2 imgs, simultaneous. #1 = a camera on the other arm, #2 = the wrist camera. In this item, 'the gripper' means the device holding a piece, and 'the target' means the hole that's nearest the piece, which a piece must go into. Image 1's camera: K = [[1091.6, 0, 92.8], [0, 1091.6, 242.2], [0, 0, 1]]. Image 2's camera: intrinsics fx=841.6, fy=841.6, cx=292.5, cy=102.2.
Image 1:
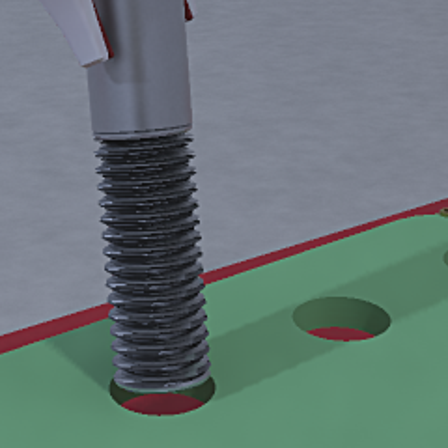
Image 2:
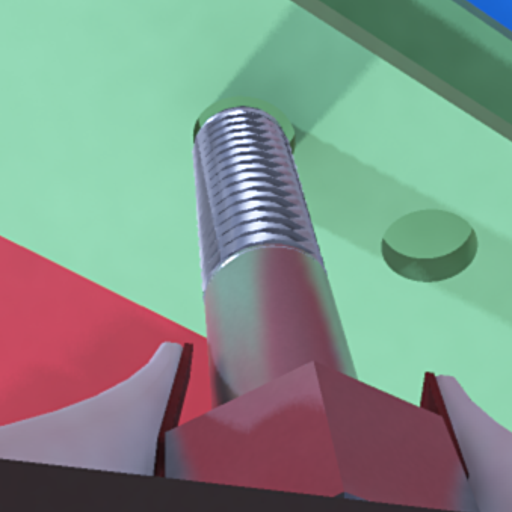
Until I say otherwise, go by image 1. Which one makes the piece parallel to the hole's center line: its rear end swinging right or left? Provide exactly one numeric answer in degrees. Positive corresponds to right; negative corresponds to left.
3
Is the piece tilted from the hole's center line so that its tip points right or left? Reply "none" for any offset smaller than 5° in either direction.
none
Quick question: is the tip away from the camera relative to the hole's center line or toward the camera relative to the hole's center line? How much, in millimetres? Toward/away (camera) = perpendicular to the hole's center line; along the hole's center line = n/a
0.7 mm toward
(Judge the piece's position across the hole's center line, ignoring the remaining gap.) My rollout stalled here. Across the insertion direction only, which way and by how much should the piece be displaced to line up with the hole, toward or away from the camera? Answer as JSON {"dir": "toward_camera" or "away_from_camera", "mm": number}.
{"dir": "away_from_camera", "mm": 0.7}
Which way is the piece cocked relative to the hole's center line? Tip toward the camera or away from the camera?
toward
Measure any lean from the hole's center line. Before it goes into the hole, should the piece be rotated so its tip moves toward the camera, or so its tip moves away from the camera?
It should be rotated so its tip moves away from the camera.
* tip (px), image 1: (162, 379)
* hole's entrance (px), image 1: (162, 386)
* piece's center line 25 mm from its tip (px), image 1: (152, 256)
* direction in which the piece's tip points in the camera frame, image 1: [0.09, 0.98, 0.18]
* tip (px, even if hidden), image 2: (240, 147)
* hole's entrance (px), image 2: (244, 140)
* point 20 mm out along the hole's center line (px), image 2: (233, 200)
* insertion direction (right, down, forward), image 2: [0.05, -0.53, 0.85]
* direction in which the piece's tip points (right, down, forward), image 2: [-0.14, -0.41, 0.90]
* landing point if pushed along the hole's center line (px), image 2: (241, 141)
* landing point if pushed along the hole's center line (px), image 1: (163, 388)
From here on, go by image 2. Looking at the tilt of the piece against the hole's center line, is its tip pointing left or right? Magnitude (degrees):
9° left
